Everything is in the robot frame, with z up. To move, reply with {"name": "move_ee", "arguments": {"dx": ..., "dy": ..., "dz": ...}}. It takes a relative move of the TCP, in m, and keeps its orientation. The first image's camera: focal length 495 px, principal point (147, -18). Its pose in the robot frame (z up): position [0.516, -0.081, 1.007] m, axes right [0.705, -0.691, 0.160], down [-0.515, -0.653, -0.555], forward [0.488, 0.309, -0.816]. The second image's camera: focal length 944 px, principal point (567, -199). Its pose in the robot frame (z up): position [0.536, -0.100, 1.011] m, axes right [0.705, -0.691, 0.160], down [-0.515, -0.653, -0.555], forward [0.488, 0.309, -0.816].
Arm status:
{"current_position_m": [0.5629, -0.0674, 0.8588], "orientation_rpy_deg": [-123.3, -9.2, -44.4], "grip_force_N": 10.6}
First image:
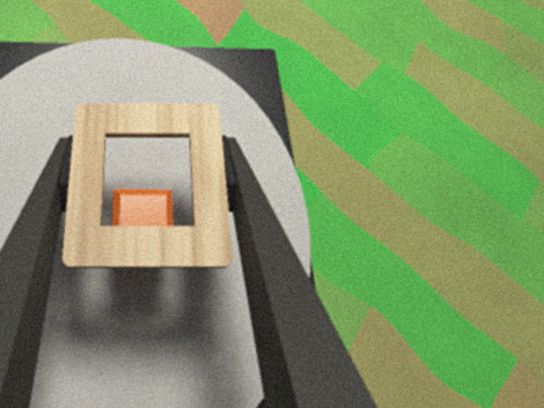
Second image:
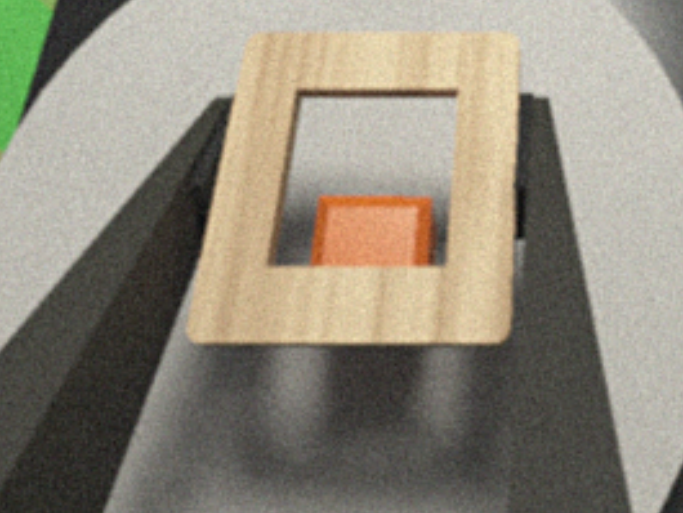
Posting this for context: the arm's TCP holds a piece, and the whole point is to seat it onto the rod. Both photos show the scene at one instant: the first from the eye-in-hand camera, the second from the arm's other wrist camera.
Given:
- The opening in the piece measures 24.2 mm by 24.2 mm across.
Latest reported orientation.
[-123.3, -9.2, -44.4]
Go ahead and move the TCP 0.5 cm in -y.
{"name": "move_ee", "arguments": {"dx": 0.0000, "dy": -0.0050, "dz": 0.0000}}
